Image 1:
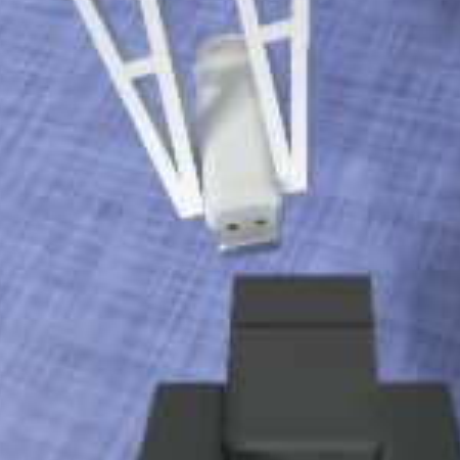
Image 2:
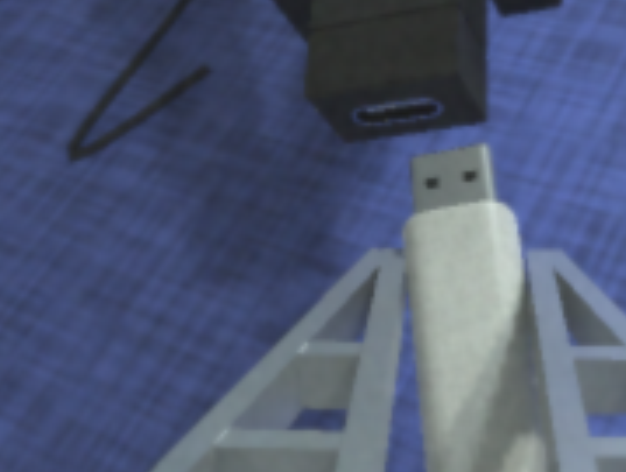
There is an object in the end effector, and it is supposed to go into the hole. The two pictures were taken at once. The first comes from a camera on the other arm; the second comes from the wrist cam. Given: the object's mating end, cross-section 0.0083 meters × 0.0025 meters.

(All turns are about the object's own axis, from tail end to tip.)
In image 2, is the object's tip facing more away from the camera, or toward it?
Away
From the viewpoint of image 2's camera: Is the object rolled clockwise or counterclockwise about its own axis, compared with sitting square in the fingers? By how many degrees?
11° counterclockwise
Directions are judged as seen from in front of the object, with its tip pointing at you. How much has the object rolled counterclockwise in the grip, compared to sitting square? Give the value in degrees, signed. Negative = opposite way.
-11
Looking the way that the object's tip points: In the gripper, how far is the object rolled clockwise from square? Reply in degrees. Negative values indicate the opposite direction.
-11
